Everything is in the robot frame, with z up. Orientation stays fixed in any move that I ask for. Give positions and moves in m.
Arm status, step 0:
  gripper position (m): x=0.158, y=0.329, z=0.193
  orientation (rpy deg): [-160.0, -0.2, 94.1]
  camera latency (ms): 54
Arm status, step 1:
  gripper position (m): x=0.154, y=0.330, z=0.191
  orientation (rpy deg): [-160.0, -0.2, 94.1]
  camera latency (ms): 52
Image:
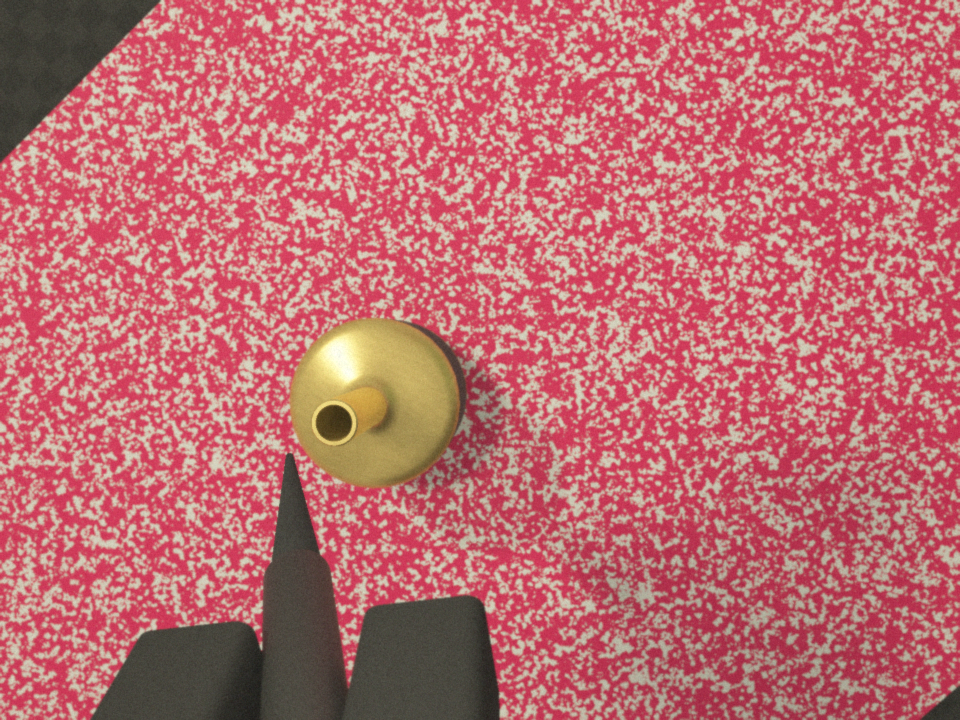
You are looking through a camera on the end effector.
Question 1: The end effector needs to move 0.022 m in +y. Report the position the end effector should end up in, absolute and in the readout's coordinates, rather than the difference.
x=0.154, y=0.352, z=0.191
